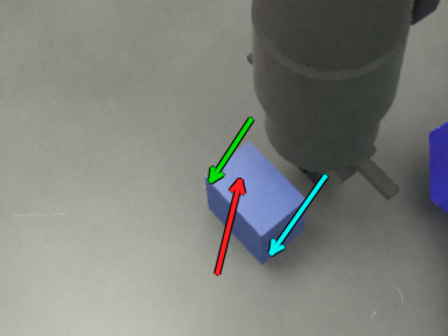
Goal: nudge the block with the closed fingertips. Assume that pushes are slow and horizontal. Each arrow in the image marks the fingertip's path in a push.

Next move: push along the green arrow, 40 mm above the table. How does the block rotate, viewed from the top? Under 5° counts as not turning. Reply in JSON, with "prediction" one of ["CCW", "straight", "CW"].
{"prediction": "CCW"}
